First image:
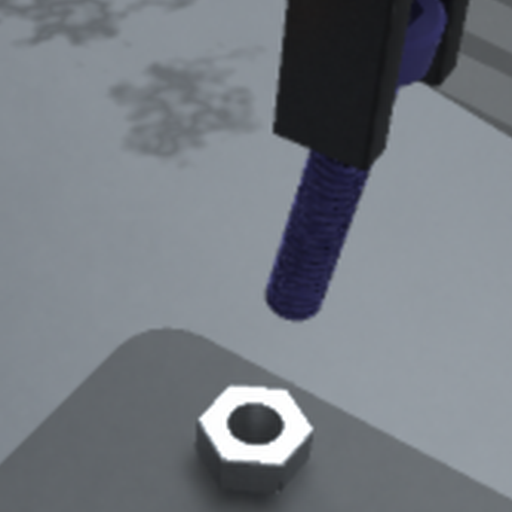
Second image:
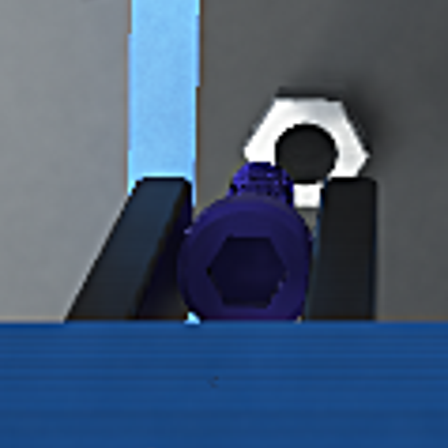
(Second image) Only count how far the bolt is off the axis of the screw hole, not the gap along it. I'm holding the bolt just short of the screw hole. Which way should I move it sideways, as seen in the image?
Right.
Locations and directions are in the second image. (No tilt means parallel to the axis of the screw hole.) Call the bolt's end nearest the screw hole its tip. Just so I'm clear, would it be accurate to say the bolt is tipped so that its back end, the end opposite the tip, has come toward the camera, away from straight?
Yes
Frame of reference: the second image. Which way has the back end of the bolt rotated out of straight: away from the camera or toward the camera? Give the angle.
Toward the camera, 9.4°
